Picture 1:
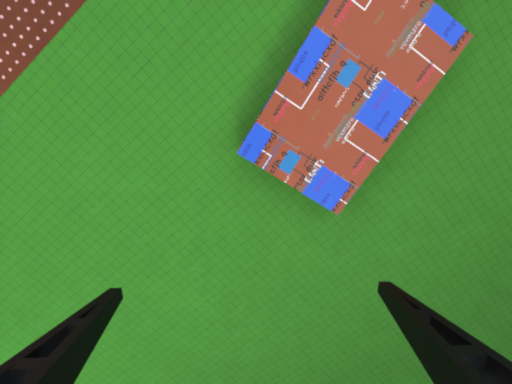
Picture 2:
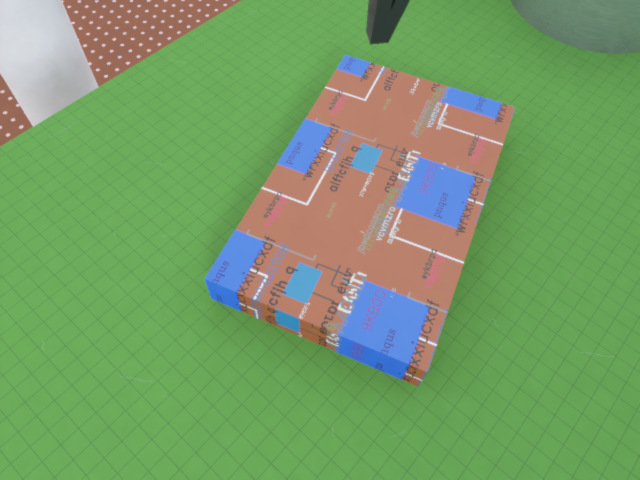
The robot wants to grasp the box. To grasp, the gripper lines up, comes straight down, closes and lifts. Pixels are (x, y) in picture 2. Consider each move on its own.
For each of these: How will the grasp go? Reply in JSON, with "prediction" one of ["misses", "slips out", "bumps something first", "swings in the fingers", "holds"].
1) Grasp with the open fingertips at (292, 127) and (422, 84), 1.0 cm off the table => {"prediction": "slips out"}
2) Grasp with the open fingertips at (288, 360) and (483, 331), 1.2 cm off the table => {"prediction": "slips out"}
